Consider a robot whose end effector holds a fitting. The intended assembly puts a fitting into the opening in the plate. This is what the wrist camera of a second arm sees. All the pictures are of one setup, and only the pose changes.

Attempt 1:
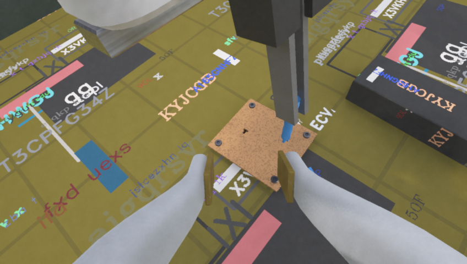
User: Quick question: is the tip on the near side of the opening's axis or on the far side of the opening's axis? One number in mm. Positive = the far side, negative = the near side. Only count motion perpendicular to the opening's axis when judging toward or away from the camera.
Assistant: -16.8
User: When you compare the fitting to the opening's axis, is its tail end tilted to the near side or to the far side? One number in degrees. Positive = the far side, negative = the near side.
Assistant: -1
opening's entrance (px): (244, 131)
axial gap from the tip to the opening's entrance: 16.9 mm

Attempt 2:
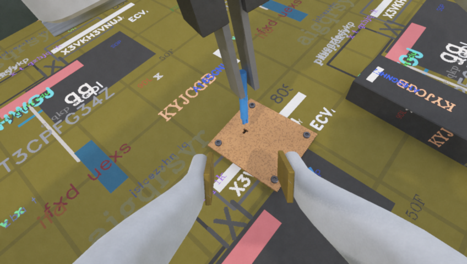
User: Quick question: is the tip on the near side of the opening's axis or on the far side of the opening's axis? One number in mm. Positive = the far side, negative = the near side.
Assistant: 1.1
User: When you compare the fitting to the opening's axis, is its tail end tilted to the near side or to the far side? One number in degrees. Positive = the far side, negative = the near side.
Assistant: 12
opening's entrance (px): (244, 131)
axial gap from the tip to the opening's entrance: 9.0 mm

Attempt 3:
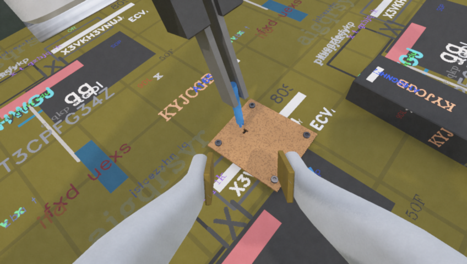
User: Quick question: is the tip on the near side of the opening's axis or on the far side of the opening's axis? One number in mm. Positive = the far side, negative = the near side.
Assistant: 2.1
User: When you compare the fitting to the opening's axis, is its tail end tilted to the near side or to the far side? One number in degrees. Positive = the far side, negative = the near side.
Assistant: 2
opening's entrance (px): (244, 131)
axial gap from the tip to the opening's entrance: 4.5 mm

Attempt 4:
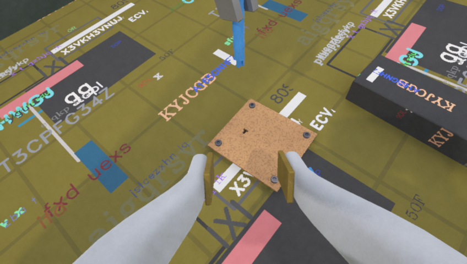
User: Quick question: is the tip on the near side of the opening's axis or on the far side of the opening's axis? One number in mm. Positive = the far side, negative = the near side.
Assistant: 1.0
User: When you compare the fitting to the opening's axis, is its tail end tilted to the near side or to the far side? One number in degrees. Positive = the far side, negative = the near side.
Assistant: 2
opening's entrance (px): (244, 131)
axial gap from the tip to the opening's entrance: 61.8 mm

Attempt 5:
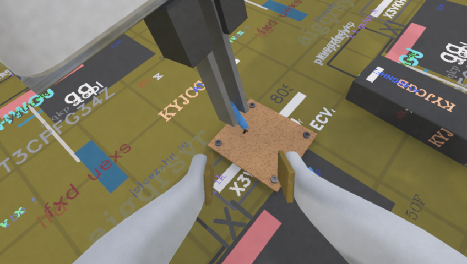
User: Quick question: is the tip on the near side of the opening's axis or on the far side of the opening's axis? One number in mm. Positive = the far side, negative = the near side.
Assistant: -0.8
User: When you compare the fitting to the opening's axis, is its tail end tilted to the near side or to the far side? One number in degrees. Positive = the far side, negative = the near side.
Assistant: -15
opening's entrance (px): (244, 131)
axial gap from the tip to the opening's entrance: 6.0 mm

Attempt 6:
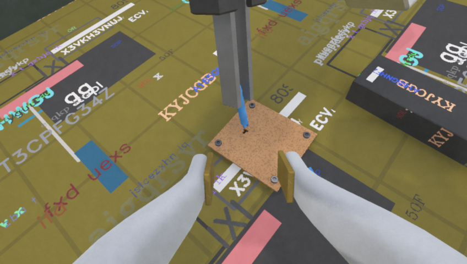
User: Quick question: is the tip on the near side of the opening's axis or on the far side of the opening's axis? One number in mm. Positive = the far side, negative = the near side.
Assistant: 1.2
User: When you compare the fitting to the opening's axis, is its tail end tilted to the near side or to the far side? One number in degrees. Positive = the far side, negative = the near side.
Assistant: 1
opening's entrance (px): (244, 131)
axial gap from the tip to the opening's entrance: 4.7 mm

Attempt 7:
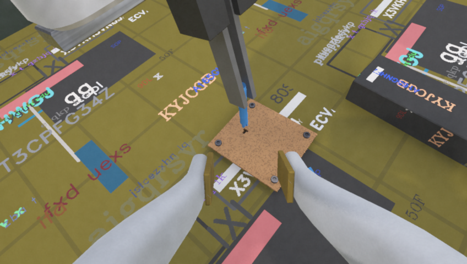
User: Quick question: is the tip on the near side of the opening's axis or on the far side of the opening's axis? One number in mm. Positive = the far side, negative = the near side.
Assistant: 0.0
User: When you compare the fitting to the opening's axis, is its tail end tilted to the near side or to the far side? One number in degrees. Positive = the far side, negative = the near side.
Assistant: 0
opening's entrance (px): (244, 131)
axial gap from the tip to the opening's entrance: 7.0 mm

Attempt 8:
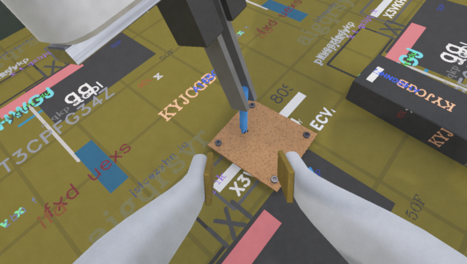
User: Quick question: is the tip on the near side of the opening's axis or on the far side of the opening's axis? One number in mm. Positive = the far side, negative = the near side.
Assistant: -1.4
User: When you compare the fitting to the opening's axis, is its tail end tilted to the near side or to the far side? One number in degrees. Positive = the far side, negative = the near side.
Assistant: 4
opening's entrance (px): (244, 131)
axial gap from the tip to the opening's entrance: 2.0 mm
